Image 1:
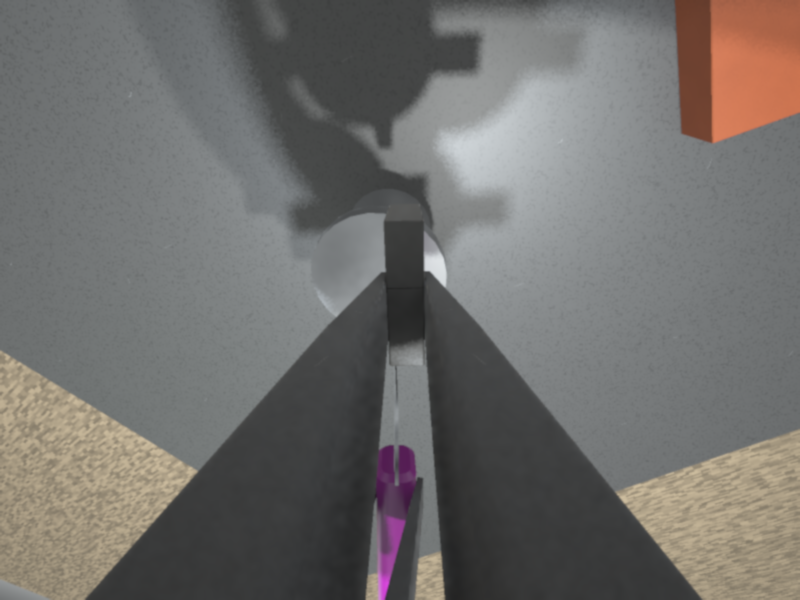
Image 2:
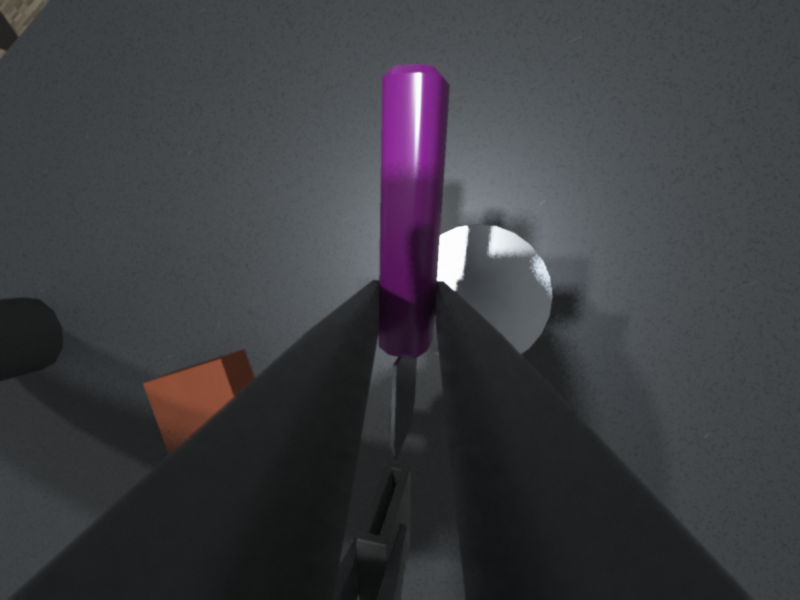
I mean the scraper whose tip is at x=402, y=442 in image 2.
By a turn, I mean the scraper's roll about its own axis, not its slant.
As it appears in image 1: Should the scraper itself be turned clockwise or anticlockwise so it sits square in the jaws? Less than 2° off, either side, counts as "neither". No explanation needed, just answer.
clockwise
